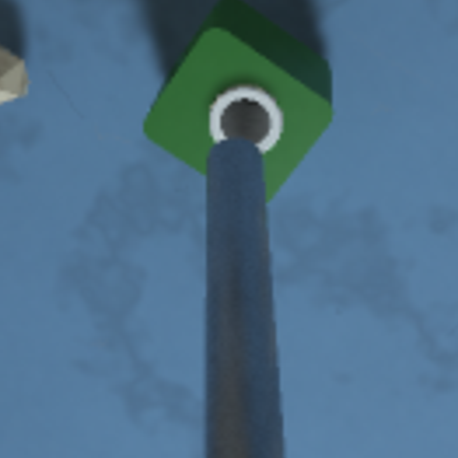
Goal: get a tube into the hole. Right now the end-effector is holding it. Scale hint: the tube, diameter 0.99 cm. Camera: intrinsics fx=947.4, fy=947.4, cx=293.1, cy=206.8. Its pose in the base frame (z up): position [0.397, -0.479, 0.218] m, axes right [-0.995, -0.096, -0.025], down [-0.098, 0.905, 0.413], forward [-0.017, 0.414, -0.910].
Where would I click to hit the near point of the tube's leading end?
(240, 137)
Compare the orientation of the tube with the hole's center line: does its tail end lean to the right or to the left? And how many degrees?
Right, 7.9°
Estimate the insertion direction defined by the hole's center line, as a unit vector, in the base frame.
[0.00, 0.00, -1.00]
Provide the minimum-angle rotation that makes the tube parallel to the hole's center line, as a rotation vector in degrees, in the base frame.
[12, 7, 0]
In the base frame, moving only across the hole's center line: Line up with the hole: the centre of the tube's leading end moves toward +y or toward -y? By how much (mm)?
+y, 3.7 mm
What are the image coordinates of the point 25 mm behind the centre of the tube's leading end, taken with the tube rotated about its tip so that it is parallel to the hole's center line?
(221, 222)
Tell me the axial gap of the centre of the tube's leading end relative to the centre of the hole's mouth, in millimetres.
30.6 mm
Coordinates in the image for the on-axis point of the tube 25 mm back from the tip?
(237, 252)
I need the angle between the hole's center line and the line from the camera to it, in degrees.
19.8°
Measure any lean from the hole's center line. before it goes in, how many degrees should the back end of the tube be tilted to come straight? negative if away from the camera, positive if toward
+11.1°
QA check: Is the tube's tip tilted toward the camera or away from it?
The tip is tilted 11.1° toward the camera.
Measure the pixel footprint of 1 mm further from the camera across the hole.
4.6
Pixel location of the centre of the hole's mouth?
(245, 122)
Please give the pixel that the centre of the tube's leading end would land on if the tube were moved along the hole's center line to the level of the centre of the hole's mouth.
(247, 105)
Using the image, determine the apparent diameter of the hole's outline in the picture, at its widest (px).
51 px
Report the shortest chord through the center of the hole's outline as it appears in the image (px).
48 px
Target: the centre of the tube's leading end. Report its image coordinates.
(234, 161)
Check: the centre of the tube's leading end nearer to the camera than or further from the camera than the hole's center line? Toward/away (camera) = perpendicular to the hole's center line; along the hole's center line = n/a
Nearer
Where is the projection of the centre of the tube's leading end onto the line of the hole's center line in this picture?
(233, 180)
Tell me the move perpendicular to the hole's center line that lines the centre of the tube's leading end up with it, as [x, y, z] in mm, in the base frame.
[0.1, 3.7, 0.0]
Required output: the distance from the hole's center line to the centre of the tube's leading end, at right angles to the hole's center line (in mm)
3.7 mm
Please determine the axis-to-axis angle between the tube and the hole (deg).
13.7°
